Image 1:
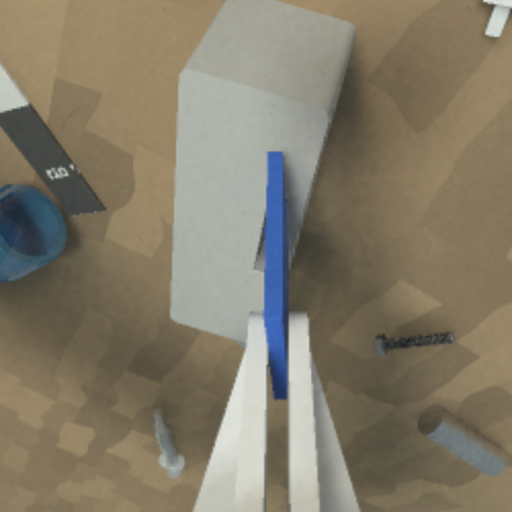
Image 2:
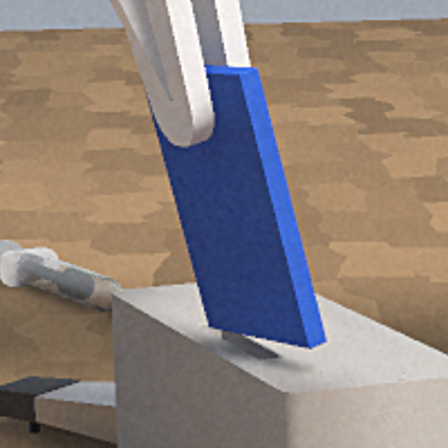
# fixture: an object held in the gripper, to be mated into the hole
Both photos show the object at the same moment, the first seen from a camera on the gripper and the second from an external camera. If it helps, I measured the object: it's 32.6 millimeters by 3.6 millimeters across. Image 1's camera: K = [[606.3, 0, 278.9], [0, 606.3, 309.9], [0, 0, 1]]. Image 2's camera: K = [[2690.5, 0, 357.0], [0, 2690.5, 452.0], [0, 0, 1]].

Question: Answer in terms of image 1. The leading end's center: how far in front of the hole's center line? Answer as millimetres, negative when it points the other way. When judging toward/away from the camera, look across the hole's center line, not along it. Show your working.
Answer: Image 1: leading end at (278, 202), hole at (269, 235)
Image 2: leading end at (266, 335), hole at (239, 340)
Let g be the gap along the axis, d the offset away from image 1's camera, and s the offset to the right in image 1
s ≈ -0.4 mm
In image 1 it looks -8.6 mm out along the axis: 0.73 g + 0.68 d = -8.6
In image 2 it looks 0.7 mm out along the axis: 0.98 g + 0.2 d - 0.05 s = 0.7
Solving: g = 4.2 mm, d = -17.1 mm
Final answer: 17.1

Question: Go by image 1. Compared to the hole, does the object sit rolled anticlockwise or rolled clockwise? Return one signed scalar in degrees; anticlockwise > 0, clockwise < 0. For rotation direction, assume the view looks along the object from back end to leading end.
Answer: 13

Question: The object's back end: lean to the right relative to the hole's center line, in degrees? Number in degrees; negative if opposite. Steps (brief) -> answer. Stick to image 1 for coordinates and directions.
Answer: Leading end at (278, 202)
30 mm back along its center line: (278, 296)
If it were straight, that would be at (247, 290)
The difference has a component of 30.9 px to the right
At about 4.47 px/mm, that's 30.9 / 4.47 = 6.9 mm
Its back end leans asin(6.9 / 30) = 13° that way, so its leading end points to the left
Final answer: 13
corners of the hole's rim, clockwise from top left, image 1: (270, 188), (287, 193), (267, 274), (253, 270)
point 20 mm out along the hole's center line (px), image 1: (250, 288)
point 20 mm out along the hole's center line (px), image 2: (236, 228)
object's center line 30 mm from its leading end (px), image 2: (222, 167)
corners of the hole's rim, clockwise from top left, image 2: (197, 324), (221, 322), (284, 356), (260, 359)
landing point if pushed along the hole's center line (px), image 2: (267, 358)
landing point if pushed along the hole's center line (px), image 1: (282, 191)

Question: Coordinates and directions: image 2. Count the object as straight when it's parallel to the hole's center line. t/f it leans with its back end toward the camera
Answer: true

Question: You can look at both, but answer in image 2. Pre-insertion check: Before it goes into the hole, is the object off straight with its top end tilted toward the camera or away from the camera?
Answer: Its top end is tilted 5° toward the camera.
